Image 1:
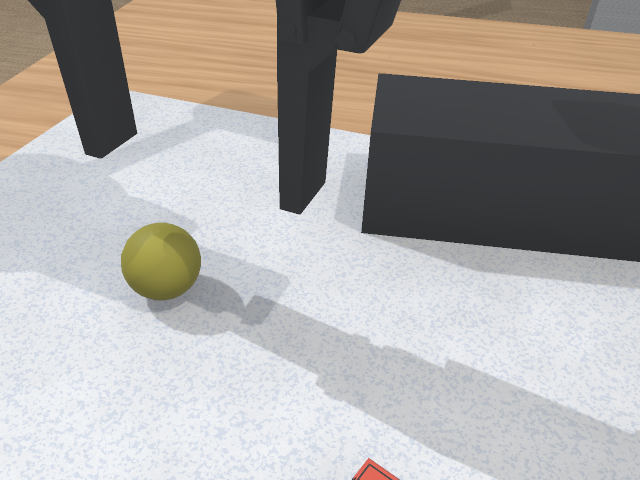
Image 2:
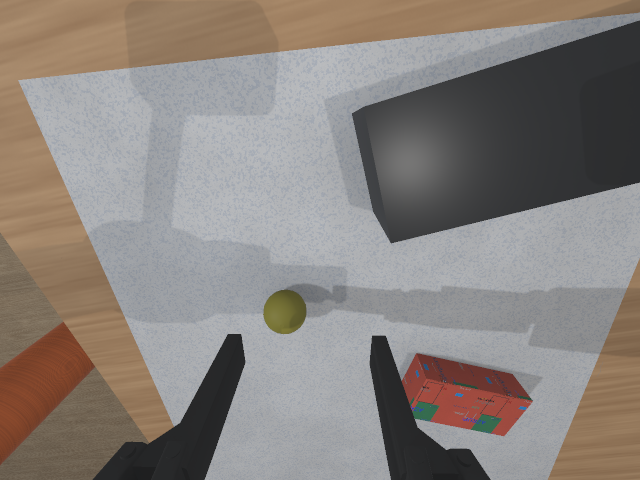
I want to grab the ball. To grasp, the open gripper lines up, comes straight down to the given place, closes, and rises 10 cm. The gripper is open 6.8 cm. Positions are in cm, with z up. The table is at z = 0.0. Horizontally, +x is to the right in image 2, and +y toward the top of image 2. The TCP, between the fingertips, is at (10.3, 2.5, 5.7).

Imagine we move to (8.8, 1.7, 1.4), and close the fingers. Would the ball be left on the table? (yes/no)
no

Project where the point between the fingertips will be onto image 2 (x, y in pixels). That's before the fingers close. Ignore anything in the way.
(289, 310)

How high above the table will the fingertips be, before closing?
1.4 cm
